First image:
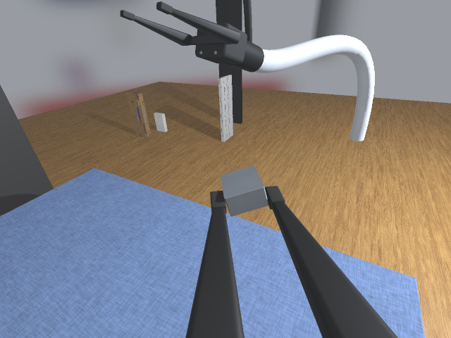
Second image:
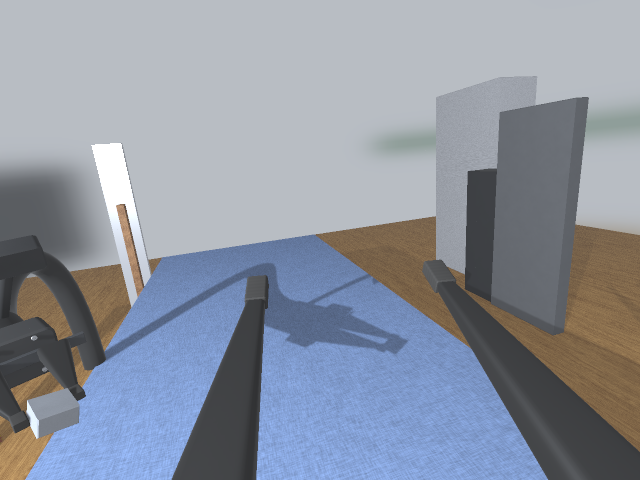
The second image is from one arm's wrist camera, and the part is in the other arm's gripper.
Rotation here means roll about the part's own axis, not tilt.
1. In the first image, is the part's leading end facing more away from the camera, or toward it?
away

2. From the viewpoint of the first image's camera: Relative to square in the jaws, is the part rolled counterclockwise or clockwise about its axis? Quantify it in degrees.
14 deg counterclockwise

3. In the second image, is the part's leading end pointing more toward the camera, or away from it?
toward

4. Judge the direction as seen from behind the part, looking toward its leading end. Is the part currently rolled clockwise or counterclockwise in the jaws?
counterclockwise
